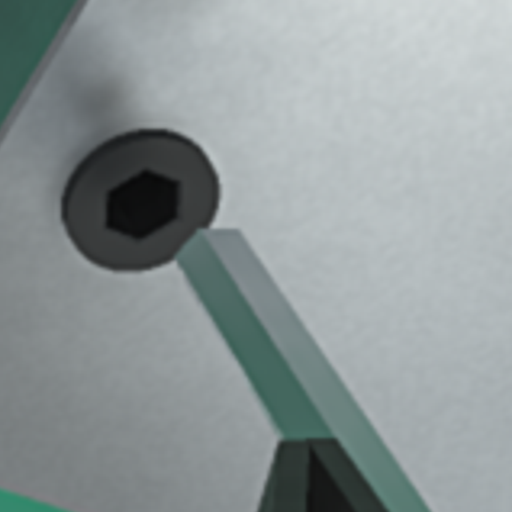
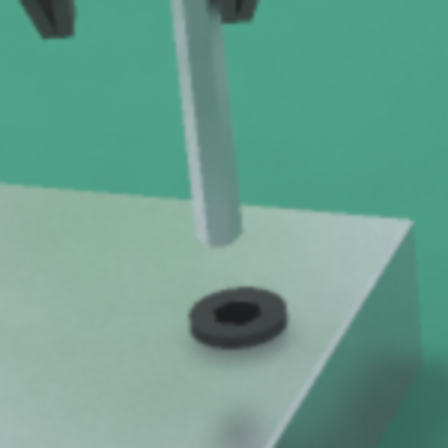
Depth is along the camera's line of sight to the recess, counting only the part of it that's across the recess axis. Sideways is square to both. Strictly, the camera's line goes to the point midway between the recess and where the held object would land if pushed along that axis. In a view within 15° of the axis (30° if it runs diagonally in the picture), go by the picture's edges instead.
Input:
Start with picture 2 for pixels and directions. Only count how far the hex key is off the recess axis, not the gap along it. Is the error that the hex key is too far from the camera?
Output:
No
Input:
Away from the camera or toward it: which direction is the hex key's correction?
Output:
Away from the camera.
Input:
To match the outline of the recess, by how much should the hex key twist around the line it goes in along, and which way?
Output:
Clockwise, 21°.
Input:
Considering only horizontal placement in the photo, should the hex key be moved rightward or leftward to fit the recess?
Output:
It should be moved rightward.
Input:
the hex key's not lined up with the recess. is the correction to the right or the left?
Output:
to the right
